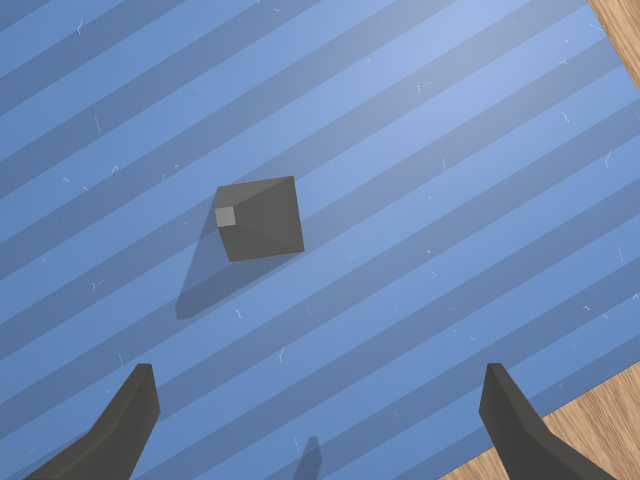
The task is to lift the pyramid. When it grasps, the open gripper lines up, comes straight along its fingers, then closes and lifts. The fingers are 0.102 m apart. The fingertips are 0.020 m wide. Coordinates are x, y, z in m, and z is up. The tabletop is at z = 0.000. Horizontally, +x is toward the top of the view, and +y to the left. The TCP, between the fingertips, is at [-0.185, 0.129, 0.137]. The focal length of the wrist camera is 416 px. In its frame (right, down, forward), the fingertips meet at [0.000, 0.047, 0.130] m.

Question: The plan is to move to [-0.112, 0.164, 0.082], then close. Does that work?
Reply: No.

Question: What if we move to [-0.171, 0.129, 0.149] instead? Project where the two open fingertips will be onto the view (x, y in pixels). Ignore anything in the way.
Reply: [138, 356] and [500, 356]

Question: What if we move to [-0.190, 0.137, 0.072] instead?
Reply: [194, 343] and [412, 343]

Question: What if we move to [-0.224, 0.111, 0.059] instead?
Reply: [254, 404] and [457, 404]

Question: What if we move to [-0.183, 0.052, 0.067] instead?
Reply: [373, 327] and [585, 327]

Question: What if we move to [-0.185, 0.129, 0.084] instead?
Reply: [203, 341] and [435, 340]

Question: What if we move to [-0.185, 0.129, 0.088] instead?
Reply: [201, 343] and [438, 343]

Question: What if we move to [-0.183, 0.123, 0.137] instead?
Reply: [176, 384] and [502, 384]
